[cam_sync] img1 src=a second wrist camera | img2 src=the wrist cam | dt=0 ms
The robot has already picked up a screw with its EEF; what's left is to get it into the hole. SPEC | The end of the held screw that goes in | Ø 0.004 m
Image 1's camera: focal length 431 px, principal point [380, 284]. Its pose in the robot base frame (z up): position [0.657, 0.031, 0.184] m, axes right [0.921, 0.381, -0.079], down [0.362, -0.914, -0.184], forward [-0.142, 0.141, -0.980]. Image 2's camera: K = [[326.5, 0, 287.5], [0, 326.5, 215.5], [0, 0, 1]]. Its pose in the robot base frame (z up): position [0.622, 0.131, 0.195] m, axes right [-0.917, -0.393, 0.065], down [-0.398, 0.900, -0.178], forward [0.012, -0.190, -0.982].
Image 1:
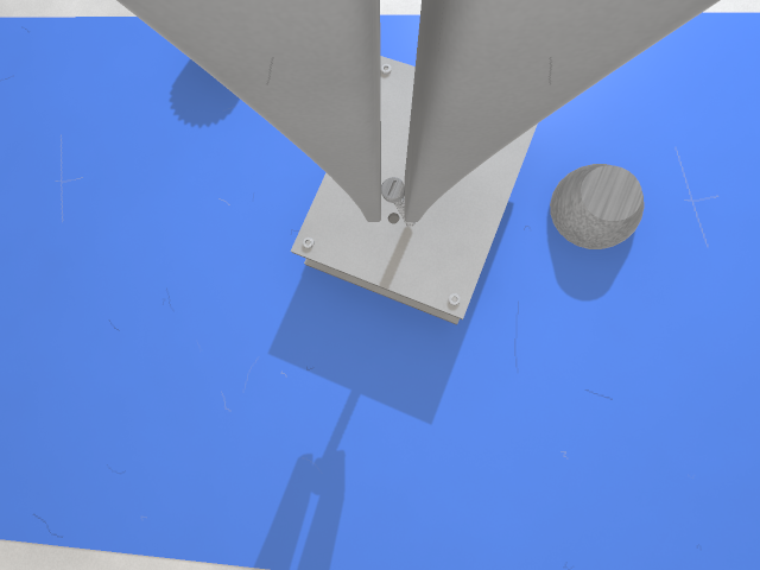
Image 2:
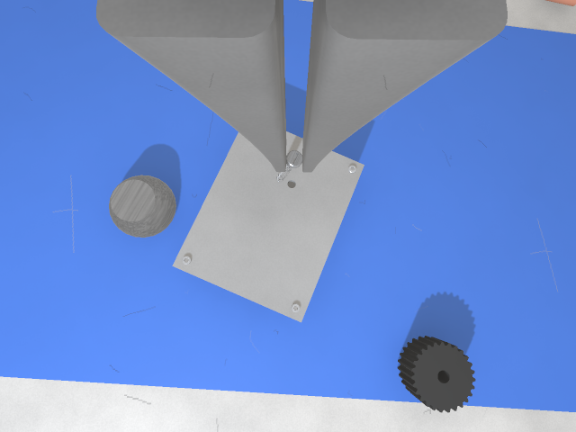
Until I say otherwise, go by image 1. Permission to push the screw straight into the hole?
Not yet. Swing the screw's rear end 9.5 deg right, pivoting on its tip. Move the screw 6.3 mm left and 3.0 mm away from the camera. Then push it straight in.

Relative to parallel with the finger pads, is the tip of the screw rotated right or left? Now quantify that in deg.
Right, 13.8 deg
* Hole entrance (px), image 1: [393, 218]
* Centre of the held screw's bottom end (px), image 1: [410, 222]
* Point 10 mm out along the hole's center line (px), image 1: [392, 209]
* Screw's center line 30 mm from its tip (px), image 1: [393, 191]
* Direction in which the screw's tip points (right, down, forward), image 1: [0.24, 0.19, 0.95]
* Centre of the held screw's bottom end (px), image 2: [279, 178]
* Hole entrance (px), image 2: [291, 184]
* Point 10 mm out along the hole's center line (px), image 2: [293, 178]
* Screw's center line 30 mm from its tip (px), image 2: [293, 160]
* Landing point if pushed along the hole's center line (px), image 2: [279, 179]
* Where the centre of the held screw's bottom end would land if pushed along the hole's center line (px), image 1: [410, 223]
